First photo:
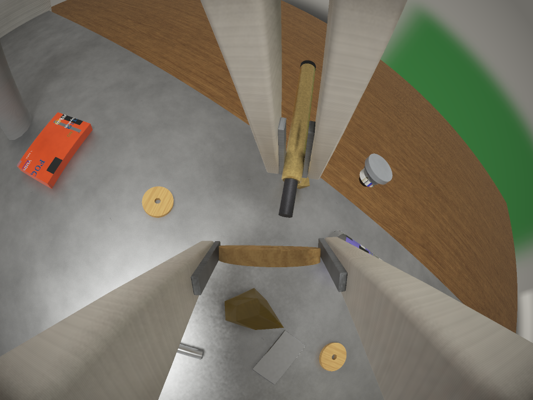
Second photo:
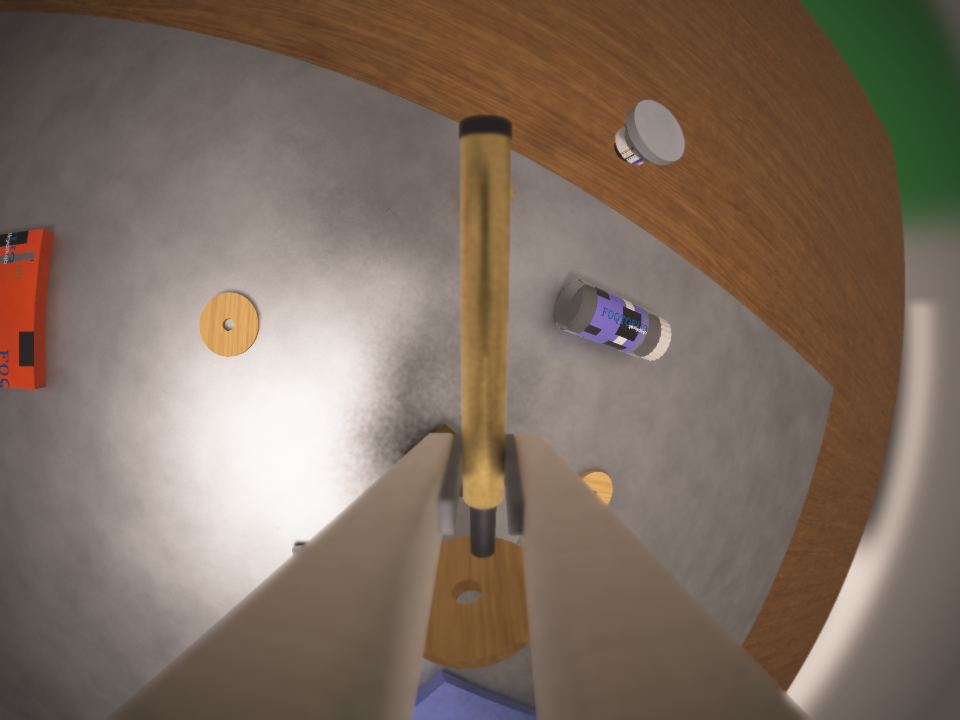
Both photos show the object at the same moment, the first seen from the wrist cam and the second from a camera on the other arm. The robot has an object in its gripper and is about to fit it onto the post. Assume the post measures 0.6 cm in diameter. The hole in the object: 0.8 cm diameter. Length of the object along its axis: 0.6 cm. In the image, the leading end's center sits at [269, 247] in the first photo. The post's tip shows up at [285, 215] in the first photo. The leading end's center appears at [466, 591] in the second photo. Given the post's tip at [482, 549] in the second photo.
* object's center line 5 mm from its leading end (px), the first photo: [269, 259]

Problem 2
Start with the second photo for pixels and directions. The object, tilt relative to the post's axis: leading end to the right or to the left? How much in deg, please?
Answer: 9° left

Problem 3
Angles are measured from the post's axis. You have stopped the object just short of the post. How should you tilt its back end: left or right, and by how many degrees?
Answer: Left, 9°
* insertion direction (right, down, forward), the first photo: [0.19, -0.95, 0.26]
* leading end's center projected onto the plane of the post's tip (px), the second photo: [466, 553]
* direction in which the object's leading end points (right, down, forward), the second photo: [-0.15, -0.90, -0.41]
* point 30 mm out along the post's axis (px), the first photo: [272, 285]
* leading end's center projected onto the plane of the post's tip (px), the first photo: [276, 213]
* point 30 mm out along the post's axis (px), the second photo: [481, 621]

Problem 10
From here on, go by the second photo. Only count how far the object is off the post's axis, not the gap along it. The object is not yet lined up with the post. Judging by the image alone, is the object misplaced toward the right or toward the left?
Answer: Toward the left

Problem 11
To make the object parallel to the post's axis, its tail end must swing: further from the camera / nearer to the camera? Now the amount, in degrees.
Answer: 7° nearer
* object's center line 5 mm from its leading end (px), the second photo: [470, 601]

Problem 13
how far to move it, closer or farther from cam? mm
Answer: farther, 1.4 mm

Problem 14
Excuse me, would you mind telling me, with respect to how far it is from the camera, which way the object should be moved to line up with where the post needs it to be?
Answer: Farther from the camera
